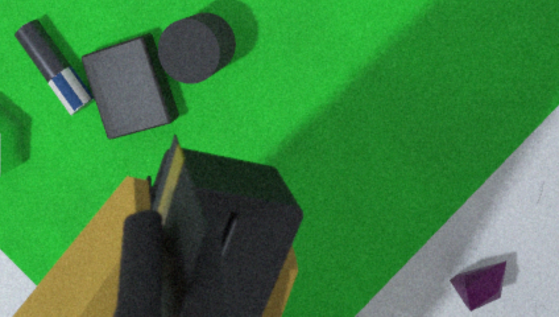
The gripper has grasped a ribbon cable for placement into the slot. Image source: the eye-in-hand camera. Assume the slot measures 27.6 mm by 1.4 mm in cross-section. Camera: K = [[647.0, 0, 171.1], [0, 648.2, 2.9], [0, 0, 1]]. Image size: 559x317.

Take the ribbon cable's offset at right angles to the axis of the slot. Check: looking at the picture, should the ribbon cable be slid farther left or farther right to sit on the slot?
Farther right

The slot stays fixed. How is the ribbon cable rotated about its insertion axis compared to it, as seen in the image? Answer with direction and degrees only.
counterclockwise 2 degrees

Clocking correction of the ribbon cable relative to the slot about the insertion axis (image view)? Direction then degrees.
CW 2 deg

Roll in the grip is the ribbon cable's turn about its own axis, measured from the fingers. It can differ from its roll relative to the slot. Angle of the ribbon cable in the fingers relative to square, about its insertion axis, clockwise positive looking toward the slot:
+15°

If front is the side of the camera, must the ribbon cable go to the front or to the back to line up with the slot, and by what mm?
To the back, 23.1 mm.

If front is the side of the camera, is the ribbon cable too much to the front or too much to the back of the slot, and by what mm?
Too much to the front, 23.1 mm.

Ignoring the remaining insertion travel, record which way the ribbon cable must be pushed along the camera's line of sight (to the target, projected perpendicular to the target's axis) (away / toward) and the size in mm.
Away, 23.1 mm

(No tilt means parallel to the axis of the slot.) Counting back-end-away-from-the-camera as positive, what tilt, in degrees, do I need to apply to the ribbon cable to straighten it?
2 degrees

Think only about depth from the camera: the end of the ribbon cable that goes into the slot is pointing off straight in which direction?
Away from the camera
